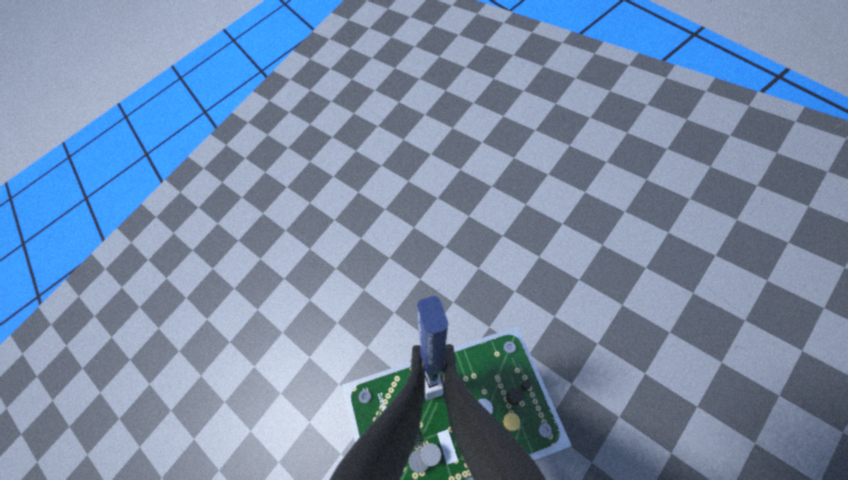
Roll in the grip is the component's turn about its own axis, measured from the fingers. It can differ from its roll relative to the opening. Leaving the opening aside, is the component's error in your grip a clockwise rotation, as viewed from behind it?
No
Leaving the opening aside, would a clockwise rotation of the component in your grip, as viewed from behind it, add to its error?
No
